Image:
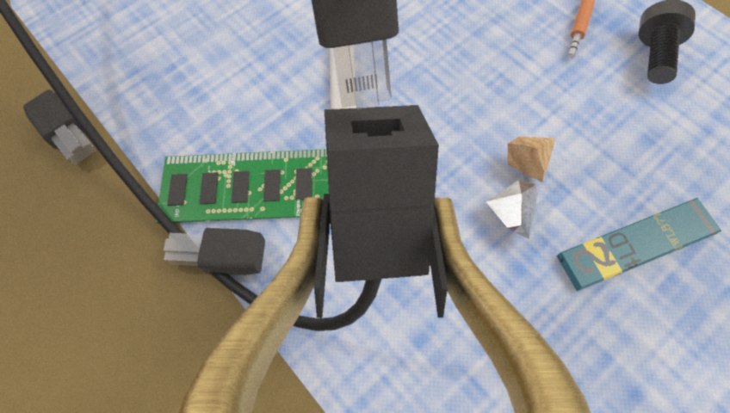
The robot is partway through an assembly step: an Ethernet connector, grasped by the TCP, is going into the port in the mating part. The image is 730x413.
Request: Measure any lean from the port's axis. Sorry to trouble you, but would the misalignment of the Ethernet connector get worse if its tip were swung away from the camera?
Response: Yes
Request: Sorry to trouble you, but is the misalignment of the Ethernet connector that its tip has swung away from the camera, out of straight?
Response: Yes
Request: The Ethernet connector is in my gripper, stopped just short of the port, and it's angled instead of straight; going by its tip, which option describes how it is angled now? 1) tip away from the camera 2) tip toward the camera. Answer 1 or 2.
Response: 1
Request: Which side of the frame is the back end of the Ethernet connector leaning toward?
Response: Left
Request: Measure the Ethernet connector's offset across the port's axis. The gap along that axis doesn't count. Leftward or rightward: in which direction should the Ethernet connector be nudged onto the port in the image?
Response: Rightward
